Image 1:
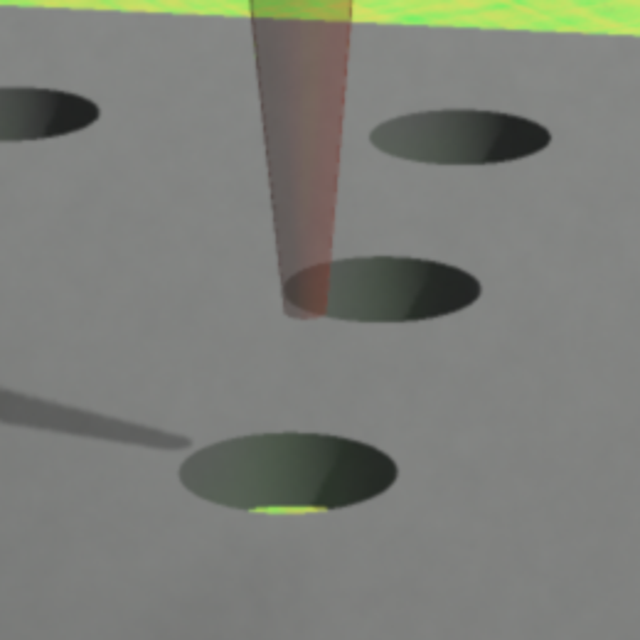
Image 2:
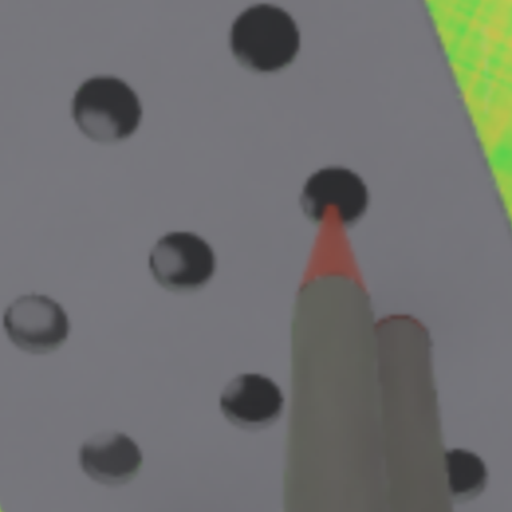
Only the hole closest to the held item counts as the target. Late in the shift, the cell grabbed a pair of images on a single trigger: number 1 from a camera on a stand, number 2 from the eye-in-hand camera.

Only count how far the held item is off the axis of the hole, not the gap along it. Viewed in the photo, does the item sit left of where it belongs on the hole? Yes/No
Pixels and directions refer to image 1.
No

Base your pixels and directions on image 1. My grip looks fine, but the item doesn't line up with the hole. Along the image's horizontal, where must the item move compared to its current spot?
To the left of it.

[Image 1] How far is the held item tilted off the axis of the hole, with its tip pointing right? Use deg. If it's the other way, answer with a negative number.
0
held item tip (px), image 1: [305, 312]
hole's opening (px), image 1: [288, 472]
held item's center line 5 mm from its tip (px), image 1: [303, 194]
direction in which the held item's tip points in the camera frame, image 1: [0.00, 0.91, 0.41]
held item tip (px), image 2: [331, 210]
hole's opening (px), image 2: [334, 199]
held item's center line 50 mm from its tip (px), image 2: [333, 354]
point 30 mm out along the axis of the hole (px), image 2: [334, 272]
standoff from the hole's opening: 7 mm
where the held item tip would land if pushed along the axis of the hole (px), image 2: [331, 195]
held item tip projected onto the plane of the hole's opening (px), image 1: [306, 471]

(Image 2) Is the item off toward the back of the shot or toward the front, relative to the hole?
Toward the front

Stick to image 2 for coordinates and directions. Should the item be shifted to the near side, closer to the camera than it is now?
No

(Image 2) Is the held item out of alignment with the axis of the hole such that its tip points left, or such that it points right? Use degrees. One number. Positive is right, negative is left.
-1
